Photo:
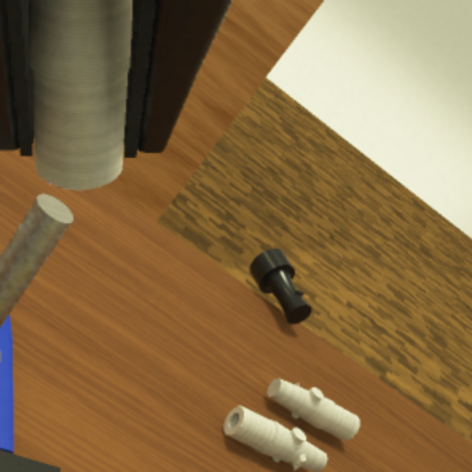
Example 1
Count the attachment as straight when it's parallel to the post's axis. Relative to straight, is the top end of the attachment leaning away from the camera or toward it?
It leans 15 degrees toward the camera.
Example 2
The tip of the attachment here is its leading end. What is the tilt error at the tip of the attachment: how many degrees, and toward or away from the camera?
15° away from the camera
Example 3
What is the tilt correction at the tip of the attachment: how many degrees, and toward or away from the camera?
15° toward the camera
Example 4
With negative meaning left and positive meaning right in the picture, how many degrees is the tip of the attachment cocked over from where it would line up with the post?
28°
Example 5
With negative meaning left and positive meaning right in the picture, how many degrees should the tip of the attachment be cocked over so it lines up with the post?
-28°
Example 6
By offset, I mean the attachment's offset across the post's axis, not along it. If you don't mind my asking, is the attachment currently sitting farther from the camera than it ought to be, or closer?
farther
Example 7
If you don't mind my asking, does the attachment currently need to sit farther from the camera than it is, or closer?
closer
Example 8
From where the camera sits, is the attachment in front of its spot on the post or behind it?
behind
